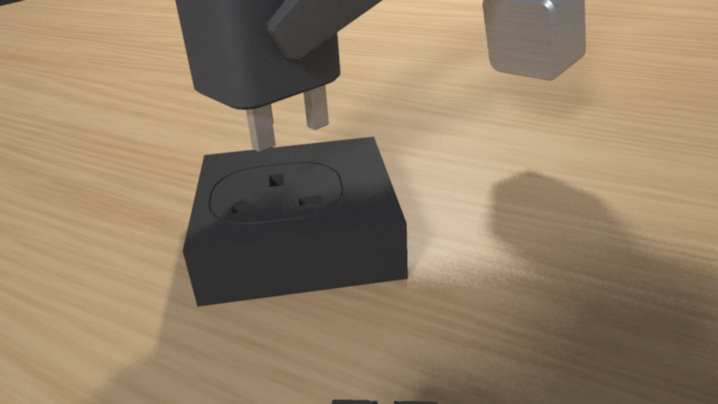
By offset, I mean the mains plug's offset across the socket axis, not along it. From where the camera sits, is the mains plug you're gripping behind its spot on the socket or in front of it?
Behind

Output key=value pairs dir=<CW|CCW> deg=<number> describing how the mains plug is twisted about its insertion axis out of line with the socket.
dir=CCW deg=35

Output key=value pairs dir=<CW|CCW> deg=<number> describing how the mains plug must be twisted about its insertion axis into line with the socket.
dir=CW deg=35

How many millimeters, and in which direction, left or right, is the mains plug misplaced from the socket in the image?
2.6 mm, right

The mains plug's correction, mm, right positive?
-2.6 mm
